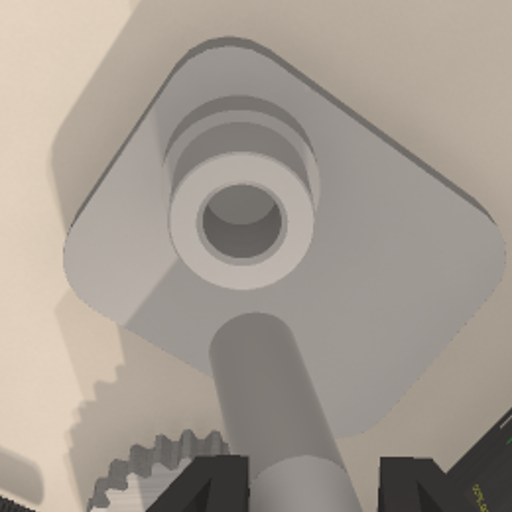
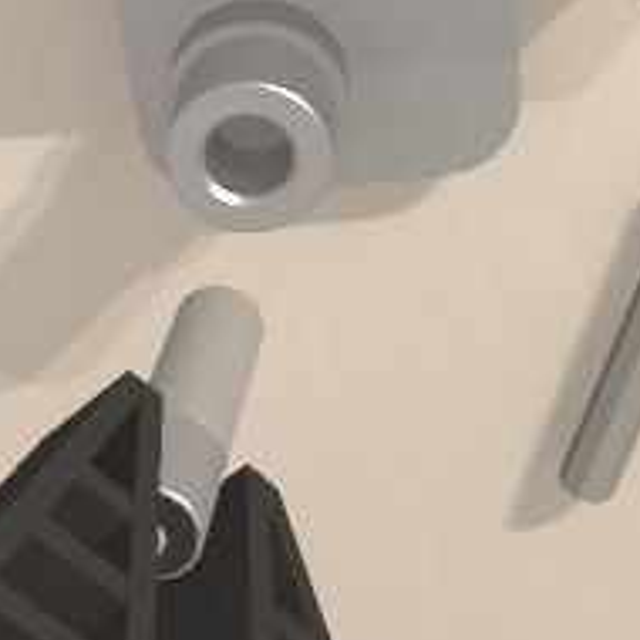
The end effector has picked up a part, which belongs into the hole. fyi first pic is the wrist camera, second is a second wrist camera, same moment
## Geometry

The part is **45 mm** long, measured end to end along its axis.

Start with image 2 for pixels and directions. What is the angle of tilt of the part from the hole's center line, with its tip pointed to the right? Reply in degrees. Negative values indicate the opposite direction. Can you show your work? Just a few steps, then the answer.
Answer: Tip at (219, 324)
30 mm back along its center line: (174, 458)
If it were straight, that would be at (198, 481)
The difference has a component of 27.2 px to the left
At about 9.89 px/mm, that's 27.2 / 9.89 = 2.8 mm
Its tail end leans asin(2.8 / 30) = 5° that way, so its tip points to the right
Answer: 5
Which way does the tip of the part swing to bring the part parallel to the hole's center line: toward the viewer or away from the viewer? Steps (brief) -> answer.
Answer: If it were straight, the part would be seen about 32° from end-on
It's seen about 28° from end-on
Its tail end leans 32 - 28 = 4° toward the viewer, so its tip points away from the viewer
Answer: toward
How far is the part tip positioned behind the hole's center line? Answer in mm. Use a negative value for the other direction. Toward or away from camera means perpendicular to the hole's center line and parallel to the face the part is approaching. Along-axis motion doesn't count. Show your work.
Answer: Image 2: tip at (219, 324), hole at (248, 160)
Image 1: tip at (252, 350), hole at (242, 224)
Let g be the gap along the axis, d the offset away from image 2's camera, and s the offset to the right in image 2
s ≈ -0.9 mm
In image 2 it looks 19.3 mm out along the axis: 0.45 g + 0.89 d = 19.3
In image 1 it looks 14.9 mm out along the axis: 0.37 g - 0.73 d + 0.58 s = 14.9
Solving: g = 42.3 mm, d = 0.3 mm
Answer: 0.3
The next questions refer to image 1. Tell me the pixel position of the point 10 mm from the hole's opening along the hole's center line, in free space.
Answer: (243, 249)
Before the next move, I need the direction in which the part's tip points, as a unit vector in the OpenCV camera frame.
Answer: [-0.21, -0.46, 0.86]
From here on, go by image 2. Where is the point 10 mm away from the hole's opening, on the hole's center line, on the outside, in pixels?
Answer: (244, 194)
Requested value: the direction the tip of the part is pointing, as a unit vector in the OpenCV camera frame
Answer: [0.19, -0.42, 0.89]
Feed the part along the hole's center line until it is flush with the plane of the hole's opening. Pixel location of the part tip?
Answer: (241, 160)
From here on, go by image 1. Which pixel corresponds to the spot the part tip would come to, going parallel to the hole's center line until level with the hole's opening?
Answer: (246, 220)
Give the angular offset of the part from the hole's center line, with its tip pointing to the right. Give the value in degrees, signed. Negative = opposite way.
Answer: -7
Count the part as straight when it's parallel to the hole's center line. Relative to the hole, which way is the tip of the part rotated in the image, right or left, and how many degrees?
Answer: Left, 7 degrees
